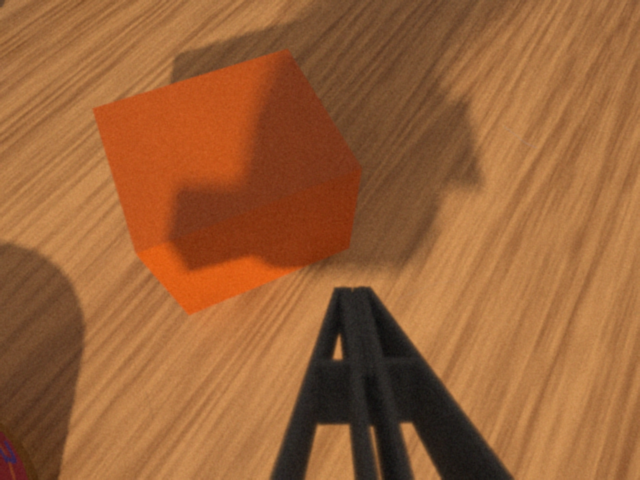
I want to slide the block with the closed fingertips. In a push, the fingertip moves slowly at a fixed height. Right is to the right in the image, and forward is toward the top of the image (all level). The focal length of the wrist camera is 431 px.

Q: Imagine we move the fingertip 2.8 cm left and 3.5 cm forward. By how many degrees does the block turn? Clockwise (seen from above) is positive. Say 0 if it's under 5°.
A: 0
